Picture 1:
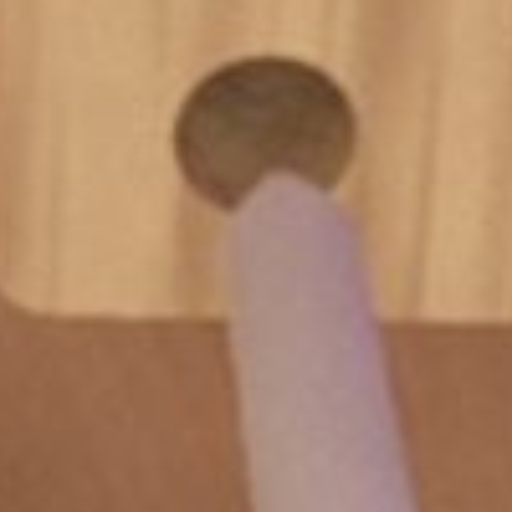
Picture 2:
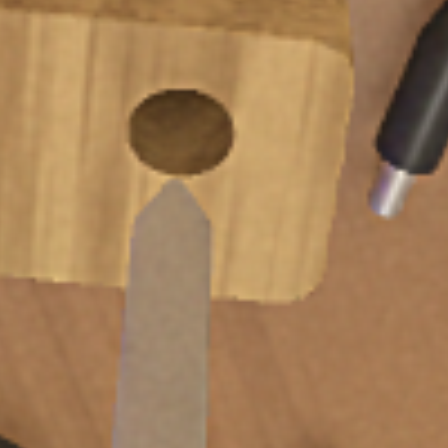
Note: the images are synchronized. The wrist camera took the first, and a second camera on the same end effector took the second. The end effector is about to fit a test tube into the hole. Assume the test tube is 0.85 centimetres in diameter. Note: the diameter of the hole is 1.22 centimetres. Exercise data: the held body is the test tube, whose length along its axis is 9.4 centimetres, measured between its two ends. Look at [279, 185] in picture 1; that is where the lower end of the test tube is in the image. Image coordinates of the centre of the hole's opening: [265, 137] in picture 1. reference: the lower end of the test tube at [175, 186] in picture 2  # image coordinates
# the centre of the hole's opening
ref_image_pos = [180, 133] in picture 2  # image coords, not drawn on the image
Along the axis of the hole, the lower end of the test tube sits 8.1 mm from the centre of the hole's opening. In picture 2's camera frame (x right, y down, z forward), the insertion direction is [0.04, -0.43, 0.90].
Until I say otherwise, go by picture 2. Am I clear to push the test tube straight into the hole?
Yes. It's lined up and straight, so guide it straight in.
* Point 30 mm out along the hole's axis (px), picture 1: [305, 386]
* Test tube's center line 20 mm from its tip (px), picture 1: [307, 354]
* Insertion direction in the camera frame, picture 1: [0.00, -0.47, 0.88]
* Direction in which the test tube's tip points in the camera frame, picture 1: [0.00, -0.47, 0.88]
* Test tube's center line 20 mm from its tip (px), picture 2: [167, 315]
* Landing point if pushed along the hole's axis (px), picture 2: [178, 140]
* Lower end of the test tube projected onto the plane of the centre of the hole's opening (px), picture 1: [269, 124]

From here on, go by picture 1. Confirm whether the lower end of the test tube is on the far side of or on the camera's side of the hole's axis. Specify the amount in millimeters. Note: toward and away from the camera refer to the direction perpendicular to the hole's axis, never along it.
0.9 mm to the camera's side

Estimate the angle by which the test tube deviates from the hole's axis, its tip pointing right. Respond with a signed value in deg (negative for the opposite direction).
0
